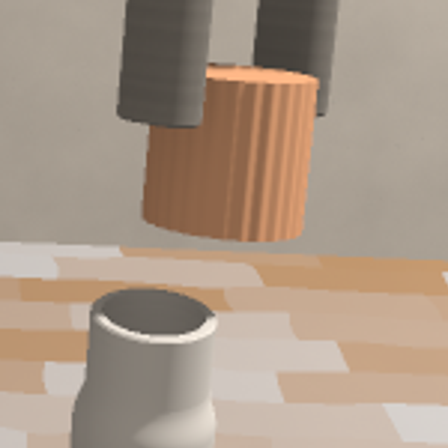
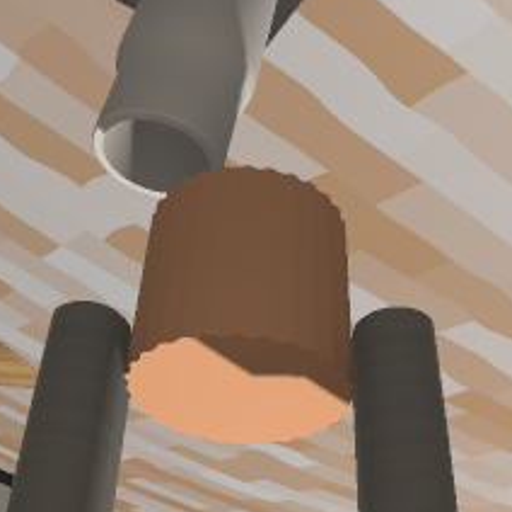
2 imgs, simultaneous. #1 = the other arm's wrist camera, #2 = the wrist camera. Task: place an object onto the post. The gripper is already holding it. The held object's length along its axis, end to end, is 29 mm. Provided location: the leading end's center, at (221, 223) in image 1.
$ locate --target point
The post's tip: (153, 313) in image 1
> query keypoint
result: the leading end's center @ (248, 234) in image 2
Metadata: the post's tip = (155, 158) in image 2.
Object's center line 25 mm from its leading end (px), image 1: (233, 92)
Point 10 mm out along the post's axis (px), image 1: (158, 262)
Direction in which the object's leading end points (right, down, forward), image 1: [-0.07, 0.99, 0.15]
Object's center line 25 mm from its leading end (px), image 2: (240, 372)
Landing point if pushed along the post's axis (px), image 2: (262, 170)
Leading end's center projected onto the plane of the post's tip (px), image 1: (214, 287)
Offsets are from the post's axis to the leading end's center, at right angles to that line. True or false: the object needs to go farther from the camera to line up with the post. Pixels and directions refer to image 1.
False
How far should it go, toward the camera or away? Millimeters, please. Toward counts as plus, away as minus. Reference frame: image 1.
+15.0 mm
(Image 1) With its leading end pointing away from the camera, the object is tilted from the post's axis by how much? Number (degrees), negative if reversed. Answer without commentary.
-10
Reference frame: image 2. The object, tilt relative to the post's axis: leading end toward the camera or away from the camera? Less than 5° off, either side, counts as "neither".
Away
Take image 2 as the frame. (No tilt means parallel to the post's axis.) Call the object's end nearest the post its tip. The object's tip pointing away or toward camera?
away
